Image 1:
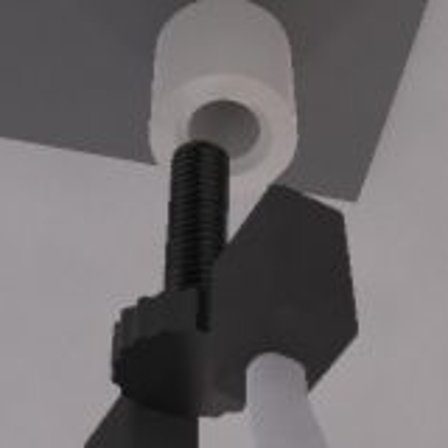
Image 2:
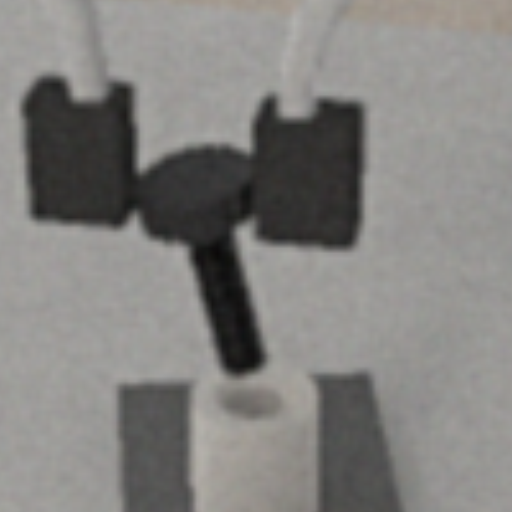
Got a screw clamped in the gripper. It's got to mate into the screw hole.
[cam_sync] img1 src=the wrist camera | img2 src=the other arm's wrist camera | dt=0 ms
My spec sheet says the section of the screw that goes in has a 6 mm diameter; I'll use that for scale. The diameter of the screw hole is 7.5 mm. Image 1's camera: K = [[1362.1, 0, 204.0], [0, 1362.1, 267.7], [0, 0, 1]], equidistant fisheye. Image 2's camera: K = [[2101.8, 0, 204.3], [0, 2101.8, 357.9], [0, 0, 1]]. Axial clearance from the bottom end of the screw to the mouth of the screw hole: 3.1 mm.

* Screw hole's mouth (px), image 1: (223, 137)
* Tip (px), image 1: (200, 158)
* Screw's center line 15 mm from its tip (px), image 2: (215, 259)
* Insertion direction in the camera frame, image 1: [0.01, -0.63, 0.77]
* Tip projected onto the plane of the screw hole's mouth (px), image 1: (201, 141)
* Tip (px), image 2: (244, 364)
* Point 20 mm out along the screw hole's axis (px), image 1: (224, 261)
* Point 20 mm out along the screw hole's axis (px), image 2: (254, 247)
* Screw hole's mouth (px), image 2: (254, 395)
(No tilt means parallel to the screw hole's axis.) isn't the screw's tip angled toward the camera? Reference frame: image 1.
yes
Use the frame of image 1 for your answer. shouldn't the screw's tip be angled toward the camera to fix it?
no
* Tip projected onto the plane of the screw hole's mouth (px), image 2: (244, 385)
